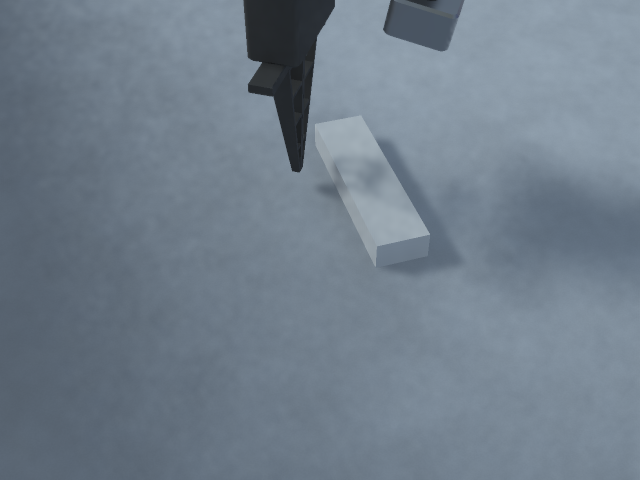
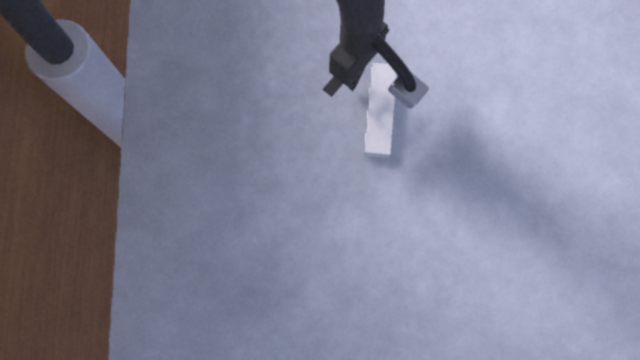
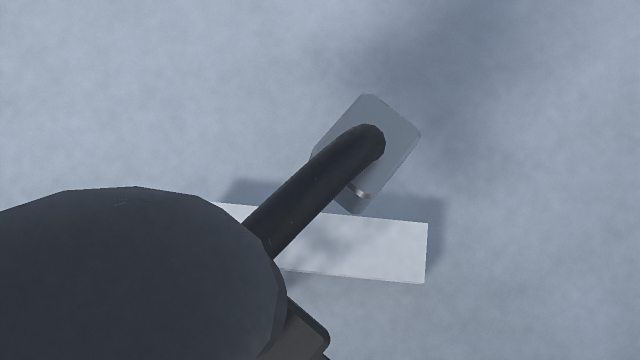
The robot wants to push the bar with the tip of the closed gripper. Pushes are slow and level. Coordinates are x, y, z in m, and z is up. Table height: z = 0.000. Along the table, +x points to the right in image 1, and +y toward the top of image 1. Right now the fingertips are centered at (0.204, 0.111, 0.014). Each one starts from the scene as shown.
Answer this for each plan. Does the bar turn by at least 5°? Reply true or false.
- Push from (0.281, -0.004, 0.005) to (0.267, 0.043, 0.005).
false
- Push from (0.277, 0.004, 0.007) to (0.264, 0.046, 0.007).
false
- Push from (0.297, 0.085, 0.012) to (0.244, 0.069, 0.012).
true
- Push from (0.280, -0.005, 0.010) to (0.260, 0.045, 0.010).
false
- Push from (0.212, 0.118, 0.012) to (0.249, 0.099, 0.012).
true
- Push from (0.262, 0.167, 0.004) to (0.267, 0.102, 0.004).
false
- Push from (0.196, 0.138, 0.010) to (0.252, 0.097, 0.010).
true
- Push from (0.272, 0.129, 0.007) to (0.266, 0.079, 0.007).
true
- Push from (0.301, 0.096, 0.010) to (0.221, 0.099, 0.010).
true
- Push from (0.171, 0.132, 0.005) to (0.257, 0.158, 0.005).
true
